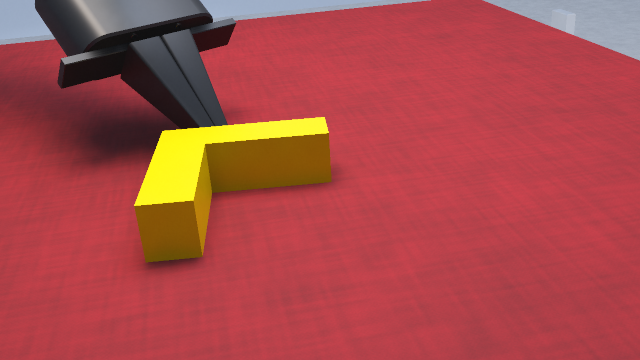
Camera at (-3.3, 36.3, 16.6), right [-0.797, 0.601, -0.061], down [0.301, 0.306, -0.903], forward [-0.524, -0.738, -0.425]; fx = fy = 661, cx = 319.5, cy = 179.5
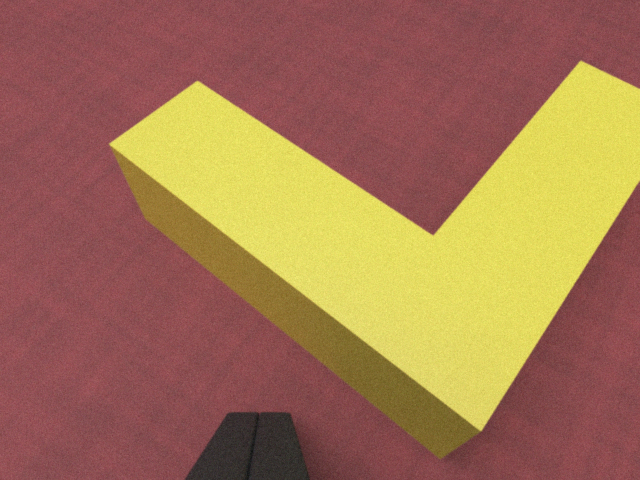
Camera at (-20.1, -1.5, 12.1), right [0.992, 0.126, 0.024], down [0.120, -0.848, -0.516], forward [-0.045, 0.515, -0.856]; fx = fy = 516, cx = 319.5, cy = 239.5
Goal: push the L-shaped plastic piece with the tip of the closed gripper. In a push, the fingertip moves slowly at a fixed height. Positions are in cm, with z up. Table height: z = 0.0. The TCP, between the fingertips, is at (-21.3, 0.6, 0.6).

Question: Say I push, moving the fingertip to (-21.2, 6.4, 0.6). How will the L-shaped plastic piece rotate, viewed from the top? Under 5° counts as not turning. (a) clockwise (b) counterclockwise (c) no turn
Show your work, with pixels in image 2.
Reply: The push goes from (259, 426) to (305, 205).
In image 2, it goes mostly up.
The center of mass is at (413, 235). Projected to the push's height, it's at (406, 255).
The push's line passes left of the center of mass.
Pushing up, left of the center of mass, turns it clockwise.
Answer: a

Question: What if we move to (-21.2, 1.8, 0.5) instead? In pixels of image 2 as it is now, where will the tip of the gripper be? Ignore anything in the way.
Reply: (274, 375)
